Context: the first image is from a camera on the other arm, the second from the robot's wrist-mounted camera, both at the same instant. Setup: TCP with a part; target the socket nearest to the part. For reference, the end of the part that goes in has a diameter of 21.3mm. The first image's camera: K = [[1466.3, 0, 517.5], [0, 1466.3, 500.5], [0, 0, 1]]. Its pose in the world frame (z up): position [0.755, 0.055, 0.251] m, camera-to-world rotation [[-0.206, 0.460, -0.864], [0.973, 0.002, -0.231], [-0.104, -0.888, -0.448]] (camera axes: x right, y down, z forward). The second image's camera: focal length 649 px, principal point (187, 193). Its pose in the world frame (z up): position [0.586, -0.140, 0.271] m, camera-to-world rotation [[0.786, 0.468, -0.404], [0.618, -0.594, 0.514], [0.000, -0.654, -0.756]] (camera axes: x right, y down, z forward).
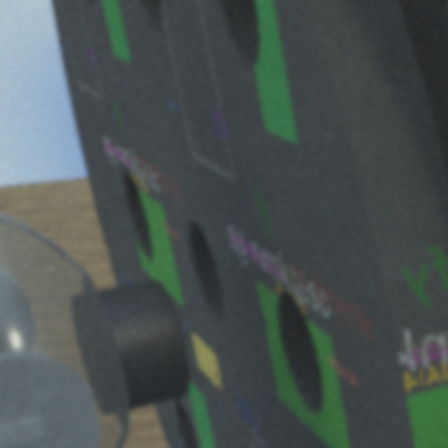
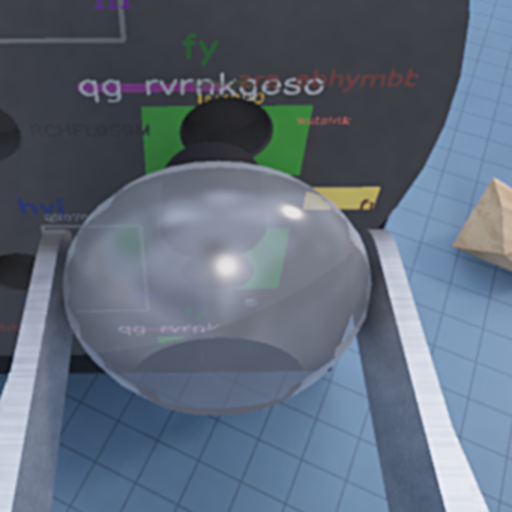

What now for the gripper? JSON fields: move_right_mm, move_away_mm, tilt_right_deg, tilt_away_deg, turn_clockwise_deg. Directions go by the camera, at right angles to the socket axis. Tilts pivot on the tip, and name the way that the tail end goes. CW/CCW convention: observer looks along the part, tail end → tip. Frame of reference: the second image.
{"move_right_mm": 4.0, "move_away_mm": 7.5, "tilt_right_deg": 0, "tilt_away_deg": 1, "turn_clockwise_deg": 0}
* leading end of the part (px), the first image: (172, 337)
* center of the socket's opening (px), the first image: (299, 352)
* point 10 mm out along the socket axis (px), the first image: (246, 366)
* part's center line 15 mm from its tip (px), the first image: (86, 356)
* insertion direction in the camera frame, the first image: [0.89, -0.29, 0.36]
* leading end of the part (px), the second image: (211, 175)
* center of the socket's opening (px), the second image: (226, 132)
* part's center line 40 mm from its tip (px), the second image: (217, 341)
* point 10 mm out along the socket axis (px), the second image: (228, 162)
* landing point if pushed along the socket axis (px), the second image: (208, 110)
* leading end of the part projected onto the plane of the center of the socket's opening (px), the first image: (284, 308)

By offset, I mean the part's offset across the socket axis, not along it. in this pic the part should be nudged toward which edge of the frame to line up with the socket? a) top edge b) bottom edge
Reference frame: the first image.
b

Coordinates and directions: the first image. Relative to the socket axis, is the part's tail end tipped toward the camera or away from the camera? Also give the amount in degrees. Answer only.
0 degrees
